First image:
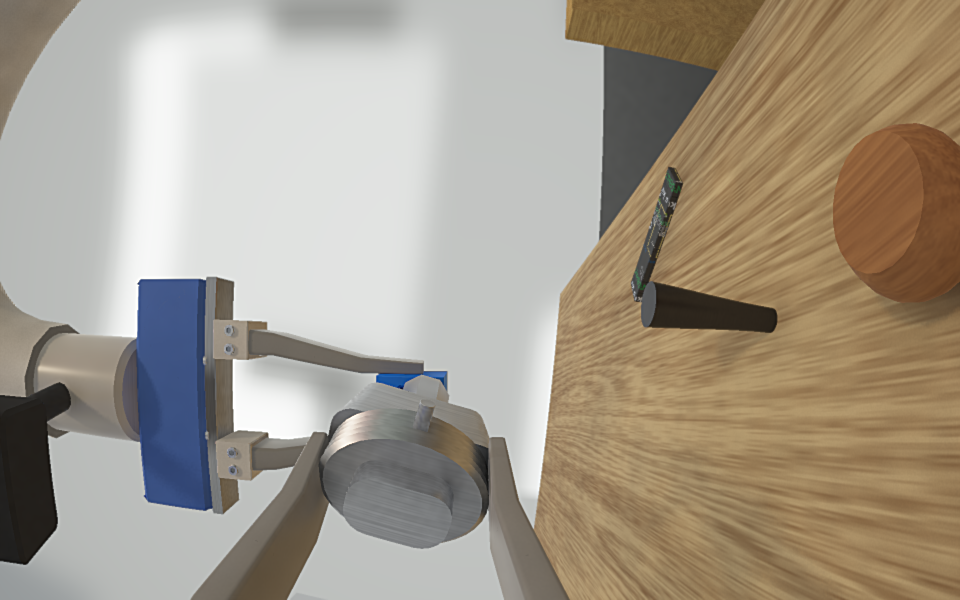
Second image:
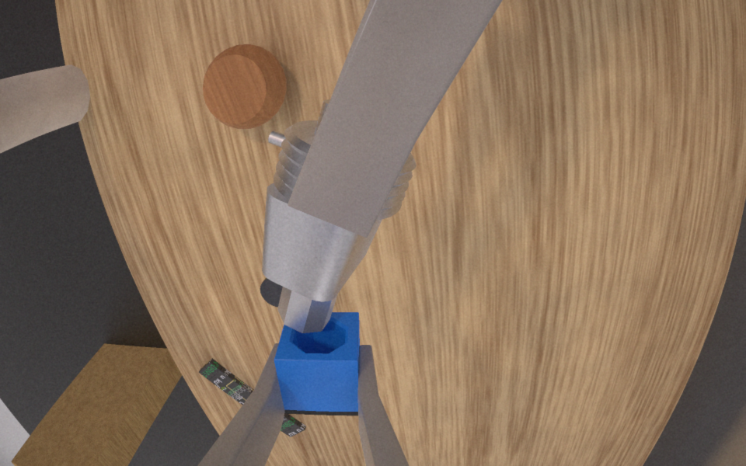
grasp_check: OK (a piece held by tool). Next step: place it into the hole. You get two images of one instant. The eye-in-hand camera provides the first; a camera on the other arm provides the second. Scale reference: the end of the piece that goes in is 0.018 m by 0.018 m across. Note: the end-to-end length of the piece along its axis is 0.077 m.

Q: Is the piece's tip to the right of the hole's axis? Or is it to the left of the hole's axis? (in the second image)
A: Left
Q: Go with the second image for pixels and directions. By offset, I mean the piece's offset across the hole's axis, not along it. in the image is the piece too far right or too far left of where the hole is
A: too far left
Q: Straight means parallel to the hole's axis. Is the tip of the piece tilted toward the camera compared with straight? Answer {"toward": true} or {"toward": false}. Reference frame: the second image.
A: {"toward": false}
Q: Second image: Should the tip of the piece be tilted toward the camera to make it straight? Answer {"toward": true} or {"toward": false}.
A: {"toward": true}
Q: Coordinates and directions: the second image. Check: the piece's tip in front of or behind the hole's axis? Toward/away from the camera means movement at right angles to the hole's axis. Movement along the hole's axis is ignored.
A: Behind
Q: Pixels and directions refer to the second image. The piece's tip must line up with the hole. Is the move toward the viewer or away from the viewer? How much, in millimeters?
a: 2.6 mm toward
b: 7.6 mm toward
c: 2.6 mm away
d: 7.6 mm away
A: b
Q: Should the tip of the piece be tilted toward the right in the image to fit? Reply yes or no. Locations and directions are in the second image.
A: yes
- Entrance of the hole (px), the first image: [409, 410]
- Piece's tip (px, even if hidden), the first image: [425, 396]
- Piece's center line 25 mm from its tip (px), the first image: [418, 425]
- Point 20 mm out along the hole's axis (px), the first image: [402, 418]
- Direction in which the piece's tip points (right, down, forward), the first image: [0.00, -0.24, 0.97]
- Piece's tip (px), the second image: [303, 316]
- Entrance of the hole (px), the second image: [319, 334]
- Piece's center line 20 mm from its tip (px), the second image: [315, 272]
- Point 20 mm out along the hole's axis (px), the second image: [315, 287]
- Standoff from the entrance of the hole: 2.9 mm
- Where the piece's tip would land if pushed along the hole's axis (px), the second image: [303, 322]
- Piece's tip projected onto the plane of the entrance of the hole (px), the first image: [425, 395]
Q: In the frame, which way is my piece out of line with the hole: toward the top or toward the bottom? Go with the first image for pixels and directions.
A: top
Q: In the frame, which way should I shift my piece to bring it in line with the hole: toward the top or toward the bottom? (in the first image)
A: bottom
